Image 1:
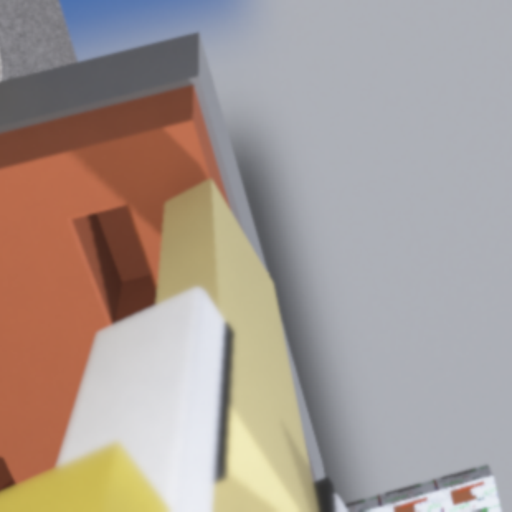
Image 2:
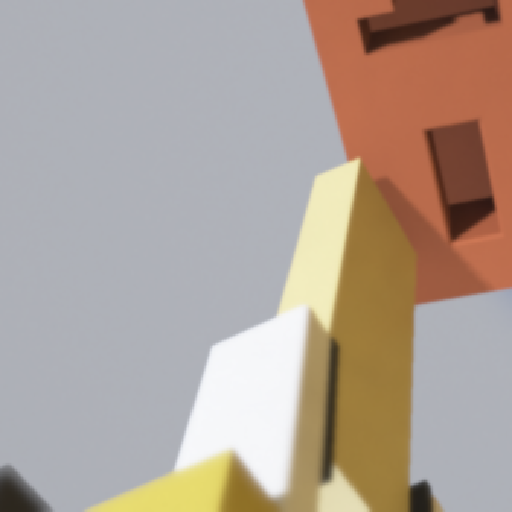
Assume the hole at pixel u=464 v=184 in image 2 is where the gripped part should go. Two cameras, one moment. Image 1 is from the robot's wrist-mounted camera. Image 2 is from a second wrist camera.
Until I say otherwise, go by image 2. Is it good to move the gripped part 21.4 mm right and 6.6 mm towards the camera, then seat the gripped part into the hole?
Not yet. Tilt the gripped part's rear end 5° towards the camera, pivoting on its tip. Turn it 13° clockwise, as seen from its rear end. Then make that move, and slide it straight in.
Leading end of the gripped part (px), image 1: (220, 243)
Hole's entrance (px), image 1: (119, 270)
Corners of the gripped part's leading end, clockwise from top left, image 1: (164, 202), (211, 178), (273, 282), (229, 305)
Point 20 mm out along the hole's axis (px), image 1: (109, 327)
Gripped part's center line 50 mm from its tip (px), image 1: (231, 385)
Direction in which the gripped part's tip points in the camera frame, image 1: [-0.15, -0.28, 0.95]
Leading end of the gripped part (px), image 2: (367, 216)
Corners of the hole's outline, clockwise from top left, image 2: (425, 131), (478, 120), (501, 234), (451, 244)
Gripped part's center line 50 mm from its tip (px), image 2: (344, 383)
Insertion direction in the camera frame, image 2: [0.00, -0.39, 0.92]
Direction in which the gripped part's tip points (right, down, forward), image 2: [0.01, -0.46, 0.89]
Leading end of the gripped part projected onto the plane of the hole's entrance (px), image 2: (368, 210)
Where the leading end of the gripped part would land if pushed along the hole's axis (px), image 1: (220, 237)
